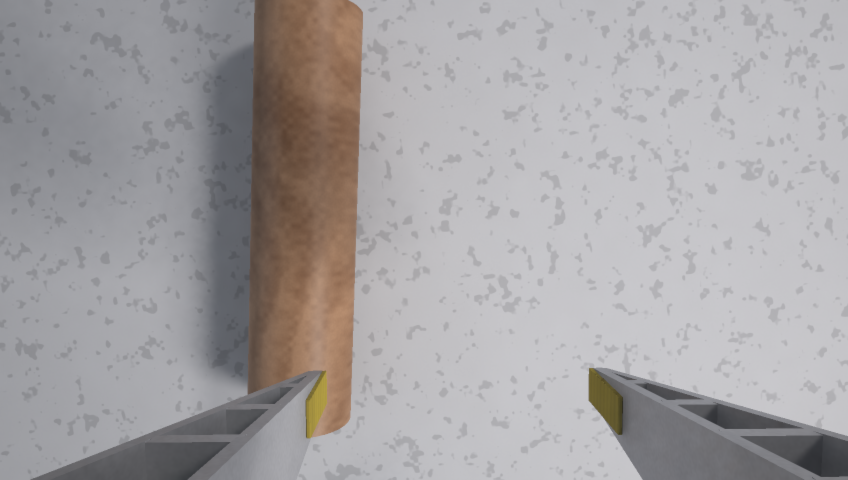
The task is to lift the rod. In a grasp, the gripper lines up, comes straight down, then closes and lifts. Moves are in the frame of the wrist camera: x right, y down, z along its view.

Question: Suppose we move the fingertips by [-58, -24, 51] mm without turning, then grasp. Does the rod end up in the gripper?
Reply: Yes
